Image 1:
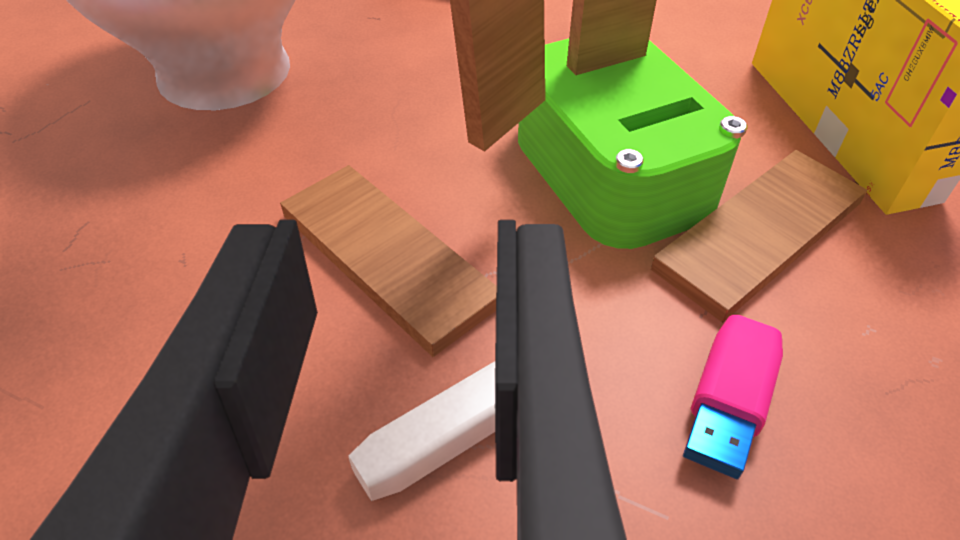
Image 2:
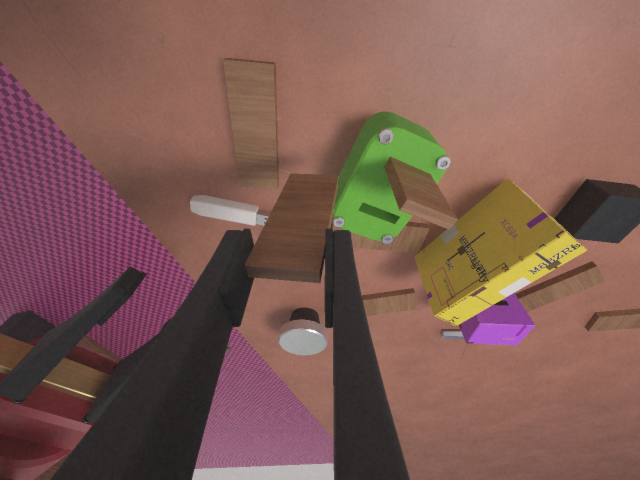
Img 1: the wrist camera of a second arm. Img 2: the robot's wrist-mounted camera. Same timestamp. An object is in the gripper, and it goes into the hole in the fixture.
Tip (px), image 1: x=507, y=121
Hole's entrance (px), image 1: x=661, y=114
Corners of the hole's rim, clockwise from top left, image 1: x=617, y=119, x=691, y=96, x=704, y=108, x=629, y=132
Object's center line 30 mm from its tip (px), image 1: x=500, y=15
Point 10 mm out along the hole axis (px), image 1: x=668, y=81
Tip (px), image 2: x=314, y=179
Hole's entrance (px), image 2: x=379, y=213
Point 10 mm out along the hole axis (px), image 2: x=381, y=224
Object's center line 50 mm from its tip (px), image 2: x=292, y=243
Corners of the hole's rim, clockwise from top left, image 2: x=362, y=202, x=400, y=216, x=394, y=224, x=357, y=210
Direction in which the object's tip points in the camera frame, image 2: [0.13, -0.64, 0.76]
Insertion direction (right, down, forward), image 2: [0.03, -0.65, 0.76]
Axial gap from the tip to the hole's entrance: 5.5 mm
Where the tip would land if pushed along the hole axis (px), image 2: x=314, y=174
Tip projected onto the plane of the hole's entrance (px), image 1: x=507, y=139
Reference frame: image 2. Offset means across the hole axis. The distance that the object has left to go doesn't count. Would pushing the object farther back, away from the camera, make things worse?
No
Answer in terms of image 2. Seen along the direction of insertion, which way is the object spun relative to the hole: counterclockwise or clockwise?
It's spun counterclockwise.
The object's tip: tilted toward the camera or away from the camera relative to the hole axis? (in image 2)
Away
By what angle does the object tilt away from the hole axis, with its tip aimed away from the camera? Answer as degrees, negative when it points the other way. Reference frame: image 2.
2
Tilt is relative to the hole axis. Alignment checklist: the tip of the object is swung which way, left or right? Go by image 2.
right
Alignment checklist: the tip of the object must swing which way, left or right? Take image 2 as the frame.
left
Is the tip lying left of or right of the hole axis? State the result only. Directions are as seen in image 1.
Left
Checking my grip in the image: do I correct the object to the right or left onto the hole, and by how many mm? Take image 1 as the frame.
Right, 38.5 mm
